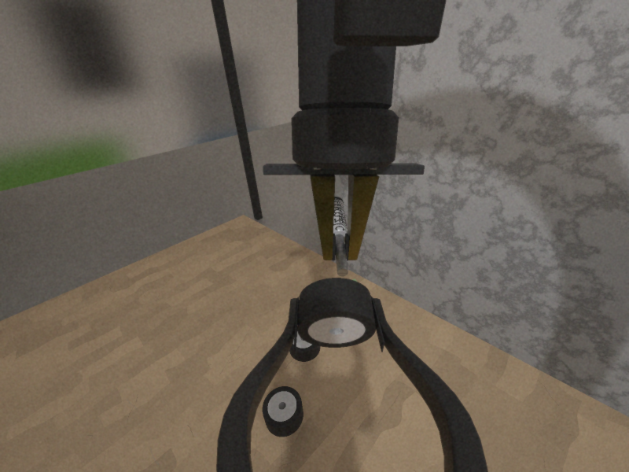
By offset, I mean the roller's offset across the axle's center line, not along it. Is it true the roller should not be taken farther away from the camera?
No
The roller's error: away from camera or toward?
Toward the camera.
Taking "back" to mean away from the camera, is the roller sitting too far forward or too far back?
too far forward
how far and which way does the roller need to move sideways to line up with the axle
7 mm right
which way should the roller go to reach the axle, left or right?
right
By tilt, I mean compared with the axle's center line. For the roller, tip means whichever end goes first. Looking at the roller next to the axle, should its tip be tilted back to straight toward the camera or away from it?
Its tip should be tilted back away from the camera.
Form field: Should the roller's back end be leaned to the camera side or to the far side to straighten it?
The back end should be leaned 5.7° to the camera side.
